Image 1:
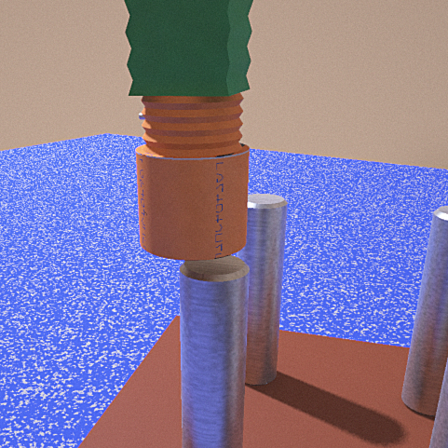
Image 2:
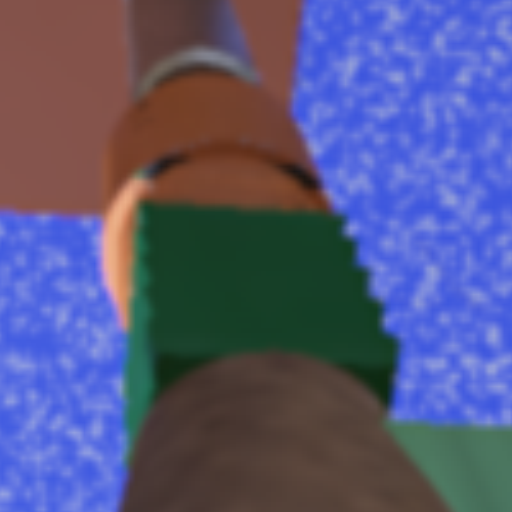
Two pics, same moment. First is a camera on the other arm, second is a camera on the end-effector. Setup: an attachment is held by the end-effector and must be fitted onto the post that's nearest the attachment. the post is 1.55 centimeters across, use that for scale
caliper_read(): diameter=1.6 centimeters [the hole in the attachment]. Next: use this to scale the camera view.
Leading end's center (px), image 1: (192, 242)
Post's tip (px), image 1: (214, 263)
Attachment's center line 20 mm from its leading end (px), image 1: (192, 149)
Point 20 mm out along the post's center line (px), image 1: (215, 172)
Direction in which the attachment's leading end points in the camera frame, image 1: [0.02, 0.92, 0.39]
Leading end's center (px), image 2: (205, 172)
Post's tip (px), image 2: (199, 117)
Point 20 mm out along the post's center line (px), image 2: (214, 187)
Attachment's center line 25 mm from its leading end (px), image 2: (226, 275)
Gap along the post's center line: 4.7 mm
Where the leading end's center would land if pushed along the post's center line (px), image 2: (202, 156)
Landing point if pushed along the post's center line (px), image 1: (192, 262)

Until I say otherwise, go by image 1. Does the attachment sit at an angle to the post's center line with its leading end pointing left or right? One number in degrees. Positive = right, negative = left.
0.0

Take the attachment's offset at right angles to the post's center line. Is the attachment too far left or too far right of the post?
left

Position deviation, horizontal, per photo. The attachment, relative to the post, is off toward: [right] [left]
Left

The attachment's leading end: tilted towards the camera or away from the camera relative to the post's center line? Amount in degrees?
0.0°
